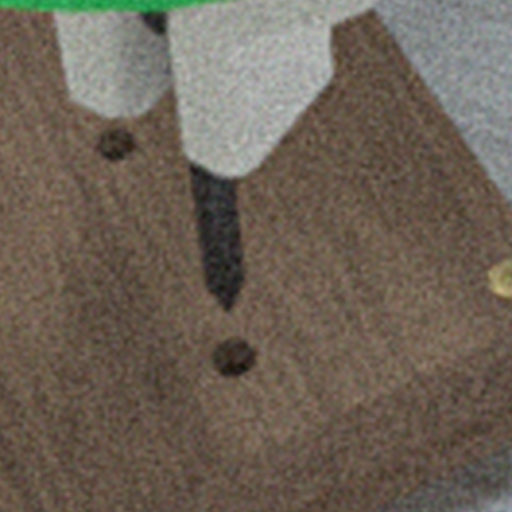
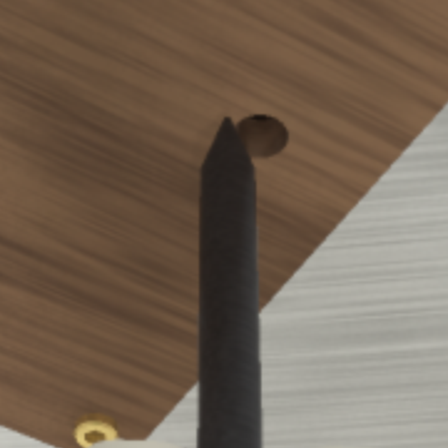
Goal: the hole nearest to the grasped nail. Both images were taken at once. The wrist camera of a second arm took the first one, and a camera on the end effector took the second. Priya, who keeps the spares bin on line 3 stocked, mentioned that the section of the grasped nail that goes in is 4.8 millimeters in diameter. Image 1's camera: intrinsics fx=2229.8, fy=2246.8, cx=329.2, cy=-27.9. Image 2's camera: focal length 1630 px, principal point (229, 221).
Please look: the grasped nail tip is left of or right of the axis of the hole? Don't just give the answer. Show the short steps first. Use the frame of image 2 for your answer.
Tip at (227, 119), hole at (260, 136)
Gap along the axis ≈ 2.2 mm
Pushed straight in, it lands at (228, 104)
Its miss has a component of 33.3 px left
Scale that way ≈ 11.05 px/mm
Offset = 33.3 / 11.05 = 3.0 mm
Answer: Left
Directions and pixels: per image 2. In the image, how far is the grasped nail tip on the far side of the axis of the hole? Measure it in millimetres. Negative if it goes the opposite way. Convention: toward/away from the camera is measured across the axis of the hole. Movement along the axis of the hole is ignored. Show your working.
Image 2: tip at (227, 119), hole at (260, 136)
Image 1: tip at (229, 311), hole at (234, 357)
Let g be the gap along the axis, d the offset away from image 2's camera, and s the offset to the right in image 2
s ≈ -3.0 mm
In image 2 it looks -1.4 mm out along the axis: 0.64 g + 0.77 d + 0.01 s = -1.4
In image 1 it looks 5.2 mm out along the axis: 0.54 g - 0.61 d - 0.58 s = 5.2
Solving: g = 2.3 mm, d = -3.7 mm
Answer: -3.7
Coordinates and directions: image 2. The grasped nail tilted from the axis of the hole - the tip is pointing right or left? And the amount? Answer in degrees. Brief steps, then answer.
Tip at (227, 119)
30 mm back along its center line: (229, 371)
If it were straight, that would be at (215, 371)
The difference has a component of 14.2 px right
At about 13.29 px/mm, that's 14.2 / 13.29 = 1.1 mm
Its back end leans asin(1.1 / 30) = 2° that way, so its tip points left
Answer: 2° left
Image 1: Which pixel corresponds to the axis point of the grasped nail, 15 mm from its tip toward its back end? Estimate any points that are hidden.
(219, 236)
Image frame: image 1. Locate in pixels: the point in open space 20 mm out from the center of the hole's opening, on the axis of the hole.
(216, 255)
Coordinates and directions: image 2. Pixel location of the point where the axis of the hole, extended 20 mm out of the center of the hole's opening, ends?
(256, 292)
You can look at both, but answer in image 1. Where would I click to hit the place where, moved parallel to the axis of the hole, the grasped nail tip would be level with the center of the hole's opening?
(231, 322)
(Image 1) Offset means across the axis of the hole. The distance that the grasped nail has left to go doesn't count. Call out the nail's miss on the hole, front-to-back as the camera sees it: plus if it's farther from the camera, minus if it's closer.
+4.7 mm
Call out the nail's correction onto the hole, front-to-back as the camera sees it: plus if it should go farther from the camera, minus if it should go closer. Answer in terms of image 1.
-4.7 mm
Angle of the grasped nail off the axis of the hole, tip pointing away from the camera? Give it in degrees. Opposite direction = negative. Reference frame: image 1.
1
